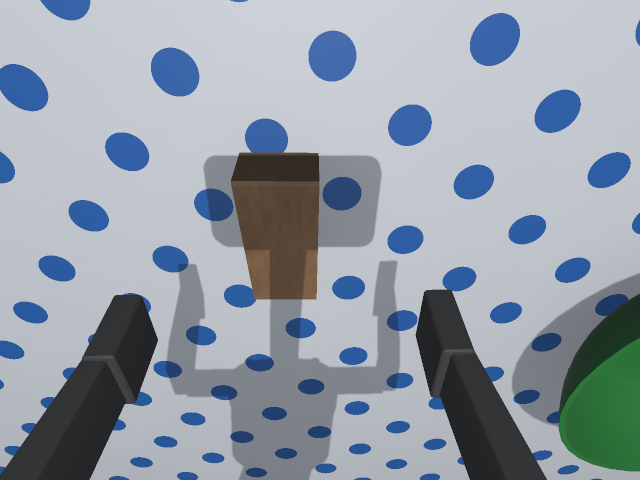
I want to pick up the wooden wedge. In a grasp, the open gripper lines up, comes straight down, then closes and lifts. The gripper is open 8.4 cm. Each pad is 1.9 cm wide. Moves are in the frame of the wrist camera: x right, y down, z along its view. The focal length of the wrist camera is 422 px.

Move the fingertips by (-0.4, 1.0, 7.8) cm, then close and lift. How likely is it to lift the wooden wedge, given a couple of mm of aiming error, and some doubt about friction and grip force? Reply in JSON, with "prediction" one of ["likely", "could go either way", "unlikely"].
{"prediction": "unlikely"}

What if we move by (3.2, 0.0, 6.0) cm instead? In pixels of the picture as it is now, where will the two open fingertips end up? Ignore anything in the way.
(275, 293) and (459, 290)

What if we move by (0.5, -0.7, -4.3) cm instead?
(90, 322) and (488, 315)

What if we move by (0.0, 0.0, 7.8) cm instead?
(213, 289) and (382, 286)
